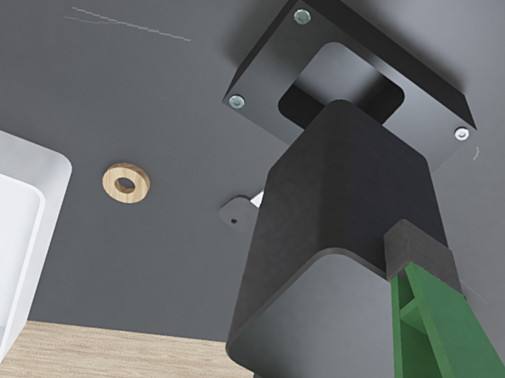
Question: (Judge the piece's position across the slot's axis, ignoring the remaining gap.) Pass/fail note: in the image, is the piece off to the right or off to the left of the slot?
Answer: Off to the right
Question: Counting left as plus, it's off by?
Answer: -4.1 mm
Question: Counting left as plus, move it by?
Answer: 4.1 mm
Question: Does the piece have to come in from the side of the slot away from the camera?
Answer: No
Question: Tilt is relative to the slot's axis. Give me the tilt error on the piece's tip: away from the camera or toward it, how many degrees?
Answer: Away from the camera, 3°
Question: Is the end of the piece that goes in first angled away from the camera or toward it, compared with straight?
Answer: away
